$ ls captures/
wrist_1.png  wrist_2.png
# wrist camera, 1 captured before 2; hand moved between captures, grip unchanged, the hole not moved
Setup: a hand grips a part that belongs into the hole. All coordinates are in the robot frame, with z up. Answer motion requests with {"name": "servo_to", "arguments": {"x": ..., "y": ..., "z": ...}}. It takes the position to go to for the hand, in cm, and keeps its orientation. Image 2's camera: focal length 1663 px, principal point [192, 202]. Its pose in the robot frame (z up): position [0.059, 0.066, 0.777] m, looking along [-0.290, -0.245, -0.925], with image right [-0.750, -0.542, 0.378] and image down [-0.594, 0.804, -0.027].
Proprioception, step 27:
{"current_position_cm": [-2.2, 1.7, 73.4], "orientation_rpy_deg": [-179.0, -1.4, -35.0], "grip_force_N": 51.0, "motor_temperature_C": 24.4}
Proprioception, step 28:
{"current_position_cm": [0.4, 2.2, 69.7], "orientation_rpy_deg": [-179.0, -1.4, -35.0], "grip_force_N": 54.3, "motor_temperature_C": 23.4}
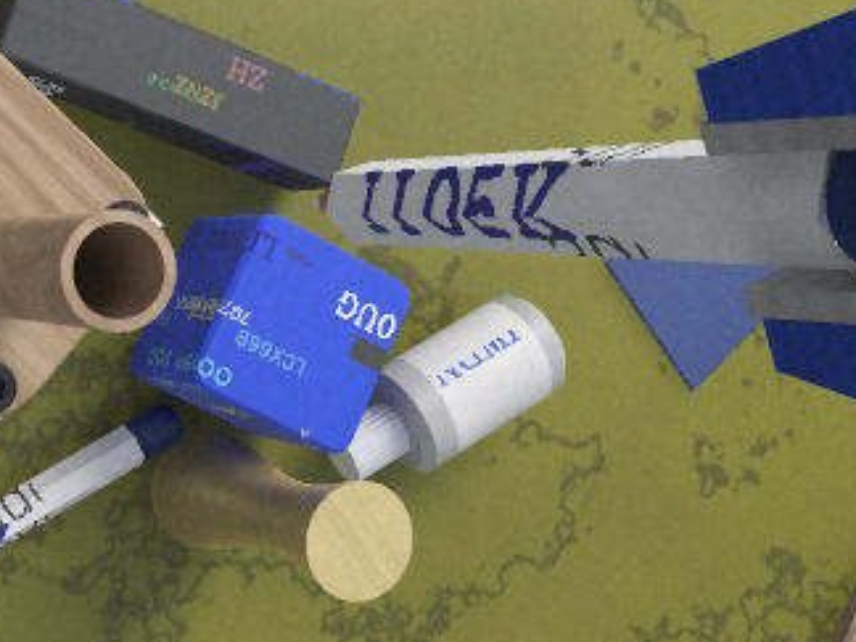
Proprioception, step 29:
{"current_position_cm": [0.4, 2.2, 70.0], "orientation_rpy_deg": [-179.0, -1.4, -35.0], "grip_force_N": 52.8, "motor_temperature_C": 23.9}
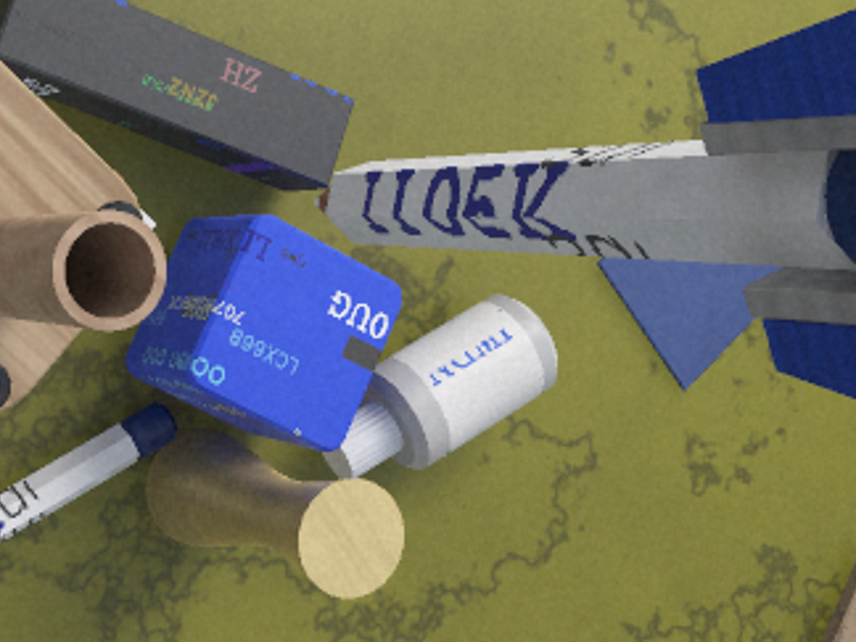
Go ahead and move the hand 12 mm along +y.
{"name": "servo_to", "arguments": {"x": 0.4, "y": 3.4, "z": 70.0}}
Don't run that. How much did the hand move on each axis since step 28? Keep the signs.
[0.0, 0.0, 0.3]
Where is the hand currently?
[0.4, 2.2, 70.0]
